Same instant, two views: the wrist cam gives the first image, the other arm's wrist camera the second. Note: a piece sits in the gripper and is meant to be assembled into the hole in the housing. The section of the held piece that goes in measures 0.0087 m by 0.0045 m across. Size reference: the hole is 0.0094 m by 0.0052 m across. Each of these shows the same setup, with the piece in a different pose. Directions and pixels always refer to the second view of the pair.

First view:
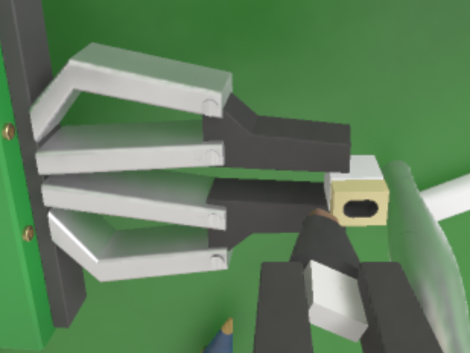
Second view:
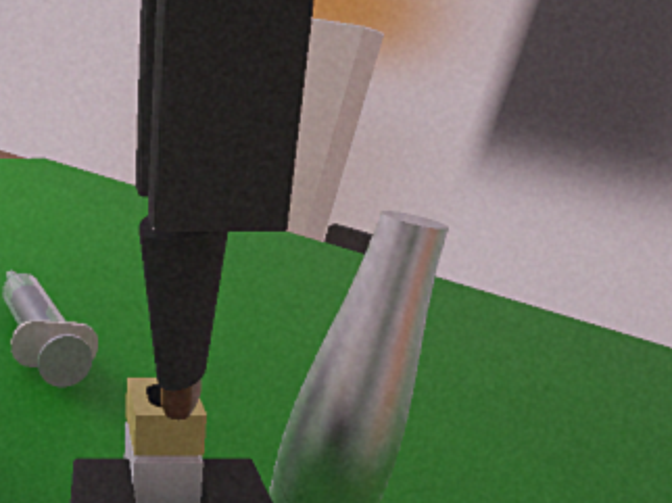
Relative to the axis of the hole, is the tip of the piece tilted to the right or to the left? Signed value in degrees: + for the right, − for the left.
+2
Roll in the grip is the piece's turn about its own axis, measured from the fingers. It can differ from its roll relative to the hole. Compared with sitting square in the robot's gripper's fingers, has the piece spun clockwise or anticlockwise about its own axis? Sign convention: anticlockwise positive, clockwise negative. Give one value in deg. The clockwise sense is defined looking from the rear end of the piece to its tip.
-25
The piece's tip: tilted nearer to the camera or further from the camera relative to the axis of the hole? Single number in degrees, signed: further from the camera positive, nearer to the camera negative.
+3
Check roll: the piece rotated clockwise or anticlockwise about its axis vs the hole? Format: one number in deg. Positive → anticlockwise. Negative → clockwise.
-26
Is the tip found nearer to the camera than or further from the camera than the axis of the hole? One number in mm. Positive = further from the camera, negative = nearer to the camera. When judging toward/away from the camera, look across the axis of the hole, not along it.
-10.1
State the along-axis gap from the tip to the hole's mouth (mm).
2.4

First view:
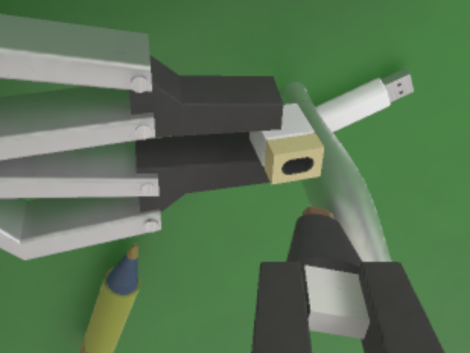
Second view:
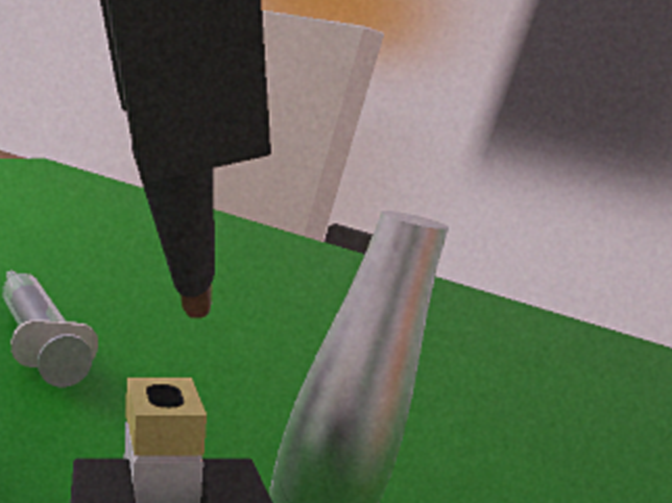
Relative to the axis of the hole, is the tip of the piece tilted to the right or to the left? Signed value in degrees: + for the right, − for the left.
+10
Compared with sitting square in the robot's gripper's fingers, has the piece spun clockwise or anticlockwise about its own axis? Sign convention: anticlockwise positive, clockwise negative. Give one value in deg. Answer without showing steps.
-12
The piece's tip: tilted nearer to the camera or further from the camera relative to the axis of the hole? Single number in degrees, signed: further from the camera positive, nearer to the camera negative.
+19
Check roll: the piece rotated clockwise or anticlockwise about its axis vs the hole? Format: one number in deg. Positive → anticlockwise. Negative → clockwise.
-12
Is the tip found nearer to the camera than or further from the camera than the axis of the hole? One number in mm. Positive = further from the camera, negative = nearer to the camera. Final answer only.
+1.1
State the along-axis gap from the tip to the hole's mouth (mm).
15.0

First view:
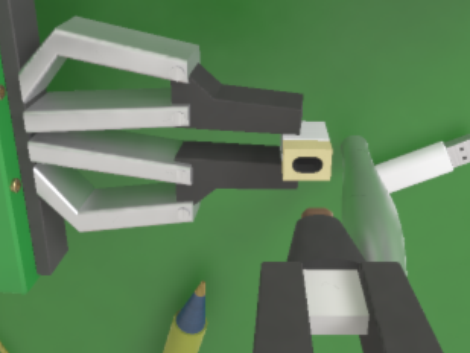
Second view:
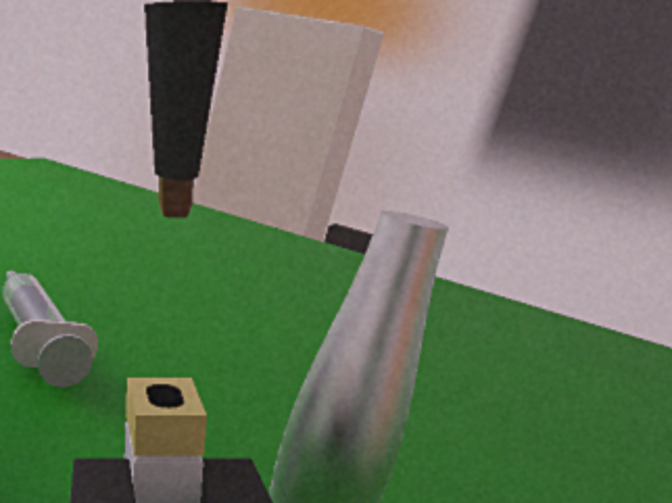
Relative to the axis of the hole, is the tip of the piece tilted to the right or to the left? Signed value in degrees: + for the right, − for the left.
0
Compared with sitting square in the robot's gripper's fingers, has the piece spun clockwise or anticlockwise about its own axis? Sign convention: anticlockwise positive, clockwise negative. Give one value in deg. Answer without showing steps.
0
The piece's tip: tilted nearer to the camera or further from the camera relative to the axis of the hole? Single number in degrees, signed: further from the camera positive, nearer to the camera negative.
0
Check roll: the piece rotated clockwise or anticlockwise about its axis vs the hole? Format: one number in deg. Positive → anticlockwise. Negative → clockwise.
0
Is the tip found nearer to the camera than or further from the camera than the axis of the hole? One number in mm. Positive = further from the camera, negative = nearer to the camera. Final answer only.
0.0
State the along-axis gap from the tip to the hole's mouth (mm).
29.3
